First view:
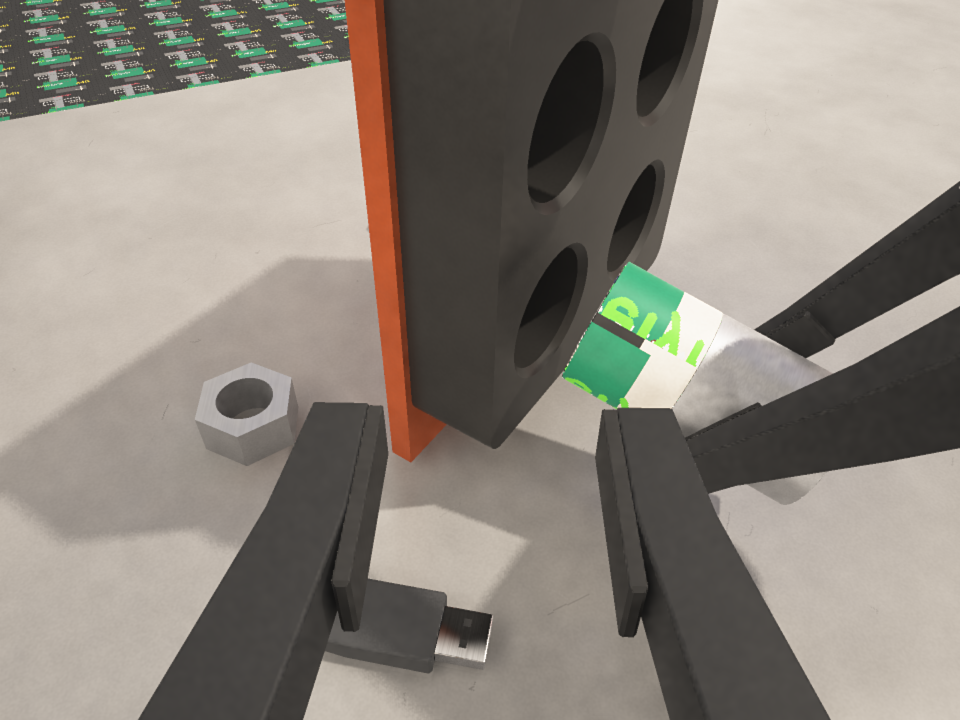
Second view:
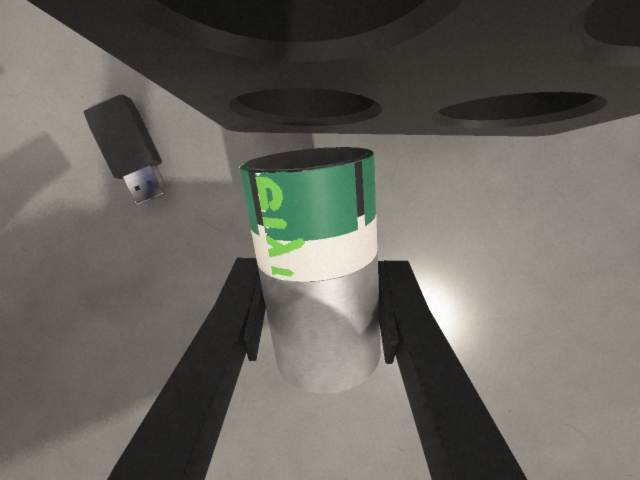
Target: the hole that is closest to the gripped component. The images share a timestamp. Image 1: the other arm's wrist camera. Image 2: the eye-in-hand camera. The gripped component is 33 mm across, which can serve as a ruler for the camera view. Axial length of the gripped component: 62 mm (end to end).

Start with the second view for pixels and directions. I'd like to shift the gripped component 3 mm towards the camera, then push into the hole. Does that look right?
Not yet. That move goes the wrong way. Tilt the gripped component's tail end 7° left and 14° towards the camera, pivoting on its leading end. Shift the gripped component 3 mm away from the camera. Then guide it straight in.
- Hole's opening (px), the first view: (552, 312)
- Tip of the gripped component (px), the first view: (593, 319)
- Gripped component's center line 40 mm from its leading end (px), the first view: (738, 401)
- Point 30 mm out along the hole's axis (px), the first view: (660, 358)
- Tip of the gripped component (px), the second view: (306, 156)
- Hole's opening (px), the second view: (306, 111)
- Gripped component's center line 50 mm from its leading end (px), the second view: (324, 323)
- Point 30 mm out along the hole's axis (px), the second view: (305, 230)
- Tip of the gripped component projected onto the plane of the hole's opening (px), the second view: (306, 108)
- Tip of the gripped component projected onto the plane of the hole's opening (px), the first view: (554, 302)
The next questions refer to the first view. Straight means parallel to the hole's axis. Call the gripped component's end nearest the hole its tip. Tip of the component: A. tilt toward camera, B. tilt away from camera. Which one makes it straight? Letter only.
B
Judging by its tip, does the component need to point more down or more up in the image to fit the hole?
down
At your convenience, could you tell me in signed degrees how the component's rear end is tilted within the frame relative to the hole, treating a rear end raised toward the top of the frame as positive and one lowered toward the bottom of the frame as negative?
-6°
